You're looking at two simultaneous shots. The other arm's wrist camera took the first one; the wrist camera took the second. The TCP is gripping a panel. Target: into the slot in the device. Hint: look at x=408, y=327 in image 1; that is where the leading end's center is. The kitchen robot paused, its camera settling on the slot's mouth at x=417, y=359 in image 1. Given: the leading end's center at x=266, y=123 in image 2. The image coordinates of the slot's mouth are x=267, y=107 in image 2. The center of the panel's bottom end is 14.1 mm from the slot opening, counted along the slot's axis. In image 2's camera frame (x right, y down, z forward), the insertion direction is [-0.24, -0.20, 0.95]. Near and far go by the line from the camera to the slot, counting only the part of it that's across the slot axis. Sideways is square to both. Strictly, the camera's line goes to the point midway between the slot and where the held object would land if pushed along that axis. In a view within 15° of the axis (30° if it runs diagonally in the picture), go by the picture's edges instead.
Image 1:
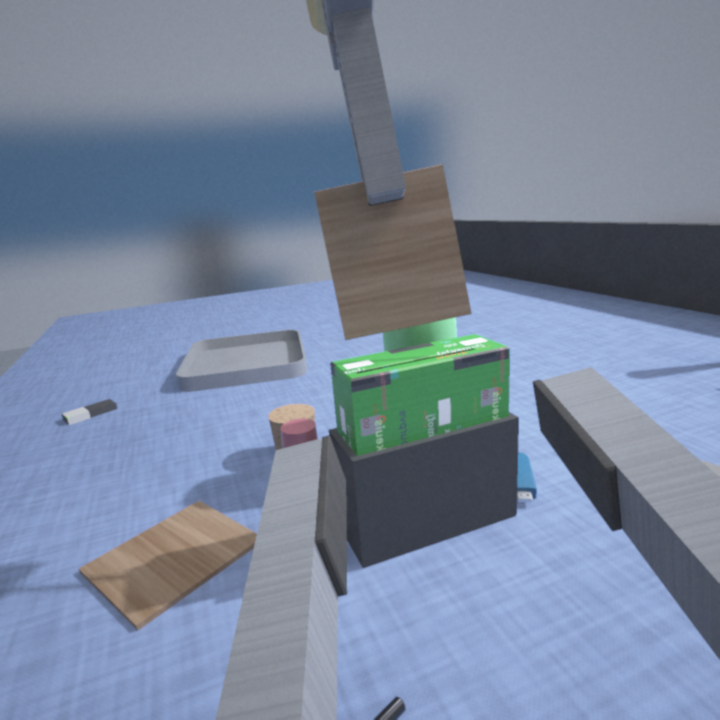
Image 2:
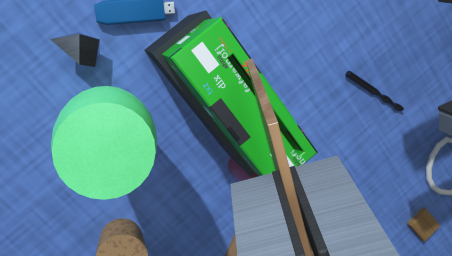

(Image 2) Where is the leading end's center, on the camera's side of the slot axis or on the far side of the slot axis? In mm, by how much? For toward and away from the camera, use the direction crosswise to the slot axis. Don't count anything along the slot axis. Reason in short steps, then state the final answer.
Image 2: leading end at x=266, y=123, slot at x=267, y=107
Image 1: leading end at x=408, y=327, slot at x=417, y=359
Let g be the gap along the axis, d the offset away from image 2's camera, and s the offset downward in image 2
s ≈ 6.9 mm
In image 2 it looks 2.4 mm out along the axis: 0.38 g + 0.93 d - 0.04 s = 2.4
In image 1 it looks 15.4 mm out along the axis: 0.95 g - 0.25 d + 0.2 s = 15.4
Solving: g = 14.0 mm, d = -2.8 mm
=> camera's side, 2.8 mm
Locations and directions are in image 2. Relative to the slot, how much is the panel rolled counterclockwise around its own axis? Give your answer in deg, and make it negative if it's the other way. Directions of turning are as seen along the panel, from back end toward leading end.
-20
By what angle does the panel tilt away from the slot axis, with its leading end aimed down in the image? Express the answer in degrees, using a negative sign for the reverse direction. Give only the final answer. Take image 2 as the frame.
-15
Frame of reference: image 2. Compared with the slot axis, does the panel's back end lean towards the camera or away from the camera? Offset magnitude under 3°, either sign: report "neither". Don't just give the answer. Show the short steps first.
Leading end at x=266, y=123
50 mm back along its center line: x=285, y=180
If it were straight, that would be at x=316, y=151
The difference has a component of 12.3 px towards the camera
At about 2.65 px/mm, that's 12.3 / 2.65 = 4.6 mm
Its back end leans asin(4.6 / 50) = 5° that way, so its leading end points away from the camera
=> towards
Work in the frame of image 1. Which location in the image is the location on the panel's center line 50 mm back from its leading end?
x=386, y=222
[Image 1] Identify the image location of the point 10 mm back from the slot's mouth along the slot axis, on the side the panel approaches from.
x=416, y=339
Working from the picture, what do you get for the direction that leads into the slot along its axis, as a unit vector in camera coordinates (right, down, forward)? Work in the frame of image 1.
[0.08, 0.95, 0.31]
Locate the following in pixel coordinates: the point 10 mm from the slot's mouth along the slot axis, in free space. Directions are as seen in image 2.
x=275, y=110
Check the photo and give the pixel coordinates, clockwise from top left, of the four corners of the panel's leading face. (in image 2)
x=245, y=60, x=252, y=58, x=284, y=179, x=278, y=181
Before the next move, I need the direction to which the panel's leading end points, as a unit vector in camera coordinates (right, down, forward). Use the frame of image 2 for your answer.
[-0.03, -0.39, 0.92]
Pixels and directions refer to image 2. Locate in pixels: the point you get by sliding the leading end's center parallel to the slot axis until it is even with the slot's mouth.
x=256, y=117
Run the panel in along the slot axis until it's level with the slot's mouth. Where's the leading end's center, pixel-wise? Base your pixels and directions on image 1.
x=409, y=355
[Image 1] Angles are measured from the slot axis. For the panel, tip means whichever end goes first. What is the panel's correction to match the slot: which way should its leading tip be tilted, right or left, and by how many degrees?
Left, 9 degrees
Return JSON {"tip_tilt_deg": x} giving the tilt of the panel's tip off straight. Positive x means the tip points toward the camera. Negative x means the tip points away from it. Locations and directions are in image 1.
{"tip_tilt_deg": 14}
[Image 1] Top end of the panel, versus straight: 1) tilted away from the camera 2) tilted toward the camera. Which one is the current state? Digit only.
1
